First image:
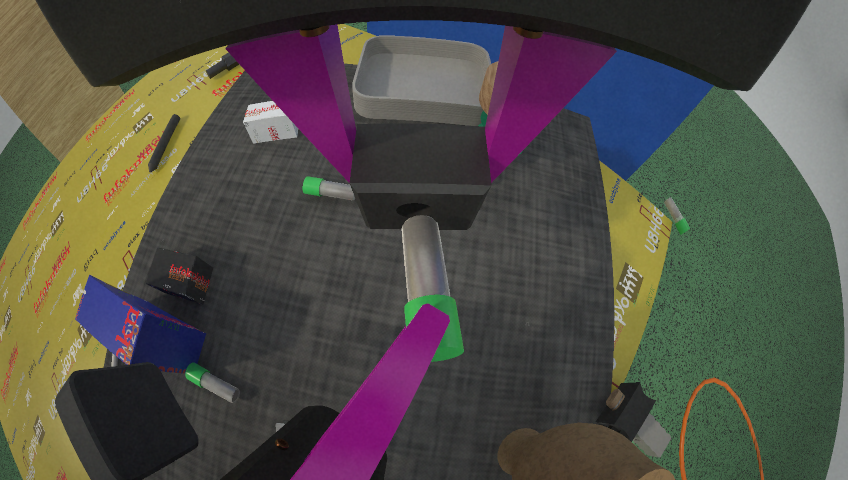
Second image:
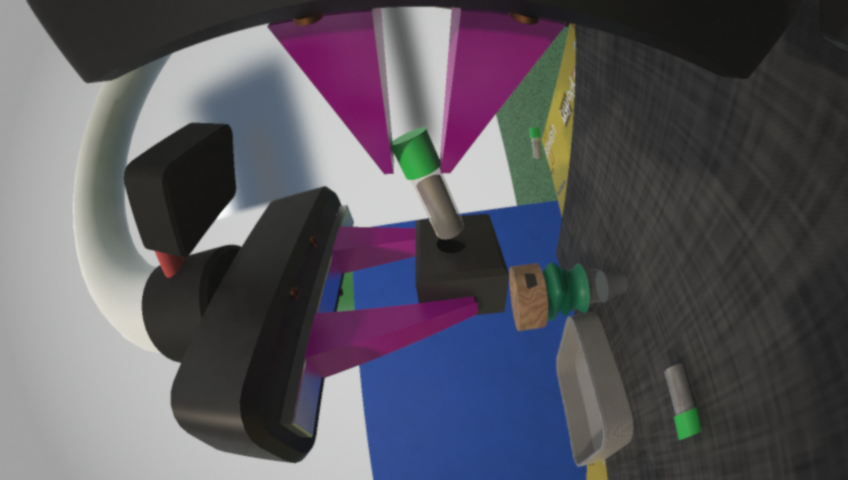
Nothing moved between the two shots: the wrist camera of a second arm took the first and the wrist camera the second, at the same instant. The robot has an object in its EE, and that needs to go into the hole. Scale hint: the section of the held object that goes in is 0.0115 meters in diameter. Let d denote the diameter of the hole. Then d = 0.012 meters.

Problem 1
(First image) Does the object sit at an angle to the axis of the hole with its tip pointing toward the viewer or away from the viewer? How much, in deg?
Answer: away, 18°

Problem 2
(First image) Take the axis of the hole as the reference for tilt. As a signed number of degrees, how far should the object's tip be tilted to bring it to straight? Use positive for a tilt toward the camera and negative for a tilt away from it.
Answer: +18°

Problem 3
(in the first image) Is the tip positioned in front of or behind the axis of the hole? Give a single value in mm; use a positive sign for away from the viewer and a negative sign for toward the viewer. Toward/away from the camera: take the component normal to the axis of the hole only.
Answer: 0.2

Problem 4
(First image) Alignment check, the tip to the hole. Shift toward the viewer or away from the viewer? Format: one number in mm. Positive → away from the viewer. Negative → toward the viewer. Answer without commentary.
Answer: -0.2

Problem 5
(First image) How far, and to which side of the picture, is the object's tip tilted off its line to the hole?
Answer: 6° to the left
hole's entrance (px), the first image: (415, 210)
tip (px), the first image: (419, 225)
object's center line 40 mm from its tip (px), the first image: (436, 352)
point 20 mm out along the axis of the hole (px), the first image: (414, 272)
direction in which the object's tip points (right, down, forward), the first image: [-0.11, -0.81, 0.58]
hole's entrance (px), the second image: (451, 243)
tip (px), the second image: (451, 231)
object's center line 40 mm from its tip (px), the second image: (408, 138)
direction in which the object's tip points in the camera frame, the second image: [0.40, 0.78, 0.48]
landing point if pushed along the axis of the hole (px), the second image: (451, 241)
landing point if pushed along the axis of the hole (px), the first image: (419, 211)
